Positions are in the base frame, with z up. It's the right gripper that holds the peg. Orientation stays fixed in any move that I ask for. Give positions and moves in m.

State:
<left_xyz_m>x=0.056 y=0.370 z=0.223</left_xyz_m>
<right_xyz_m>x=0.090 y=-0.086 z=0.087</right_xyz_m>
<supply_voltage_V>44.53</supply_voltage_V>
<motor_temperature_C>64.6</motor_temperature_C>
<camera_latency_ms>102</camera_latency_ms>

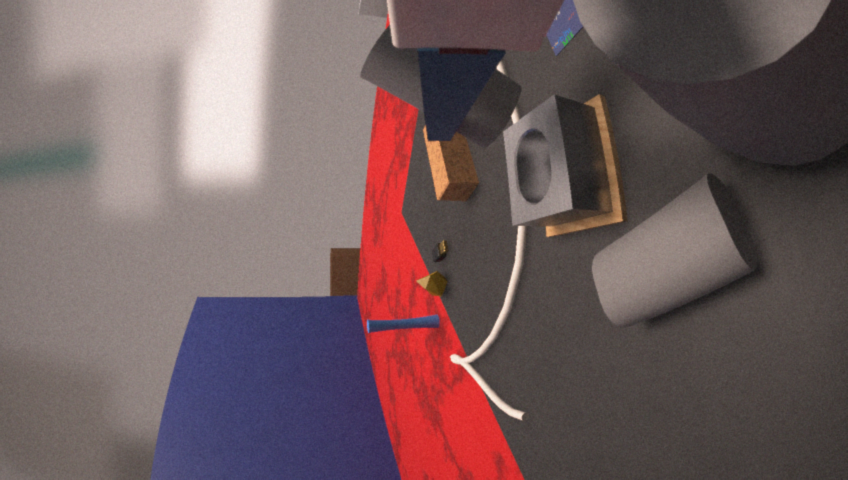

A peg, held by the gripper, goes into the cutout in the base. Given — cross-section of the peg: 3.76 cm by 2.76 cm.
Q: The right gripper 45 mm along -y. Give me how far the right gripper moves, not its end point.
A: x=0.000 y=-0.045 z=0.000

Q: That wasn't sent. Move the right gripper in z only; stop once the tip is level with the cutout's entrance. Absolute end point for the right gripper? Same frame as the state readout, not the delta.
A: x=0.090 y=-0.086 z=0.063

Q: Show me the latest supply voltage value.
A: 44.53 V
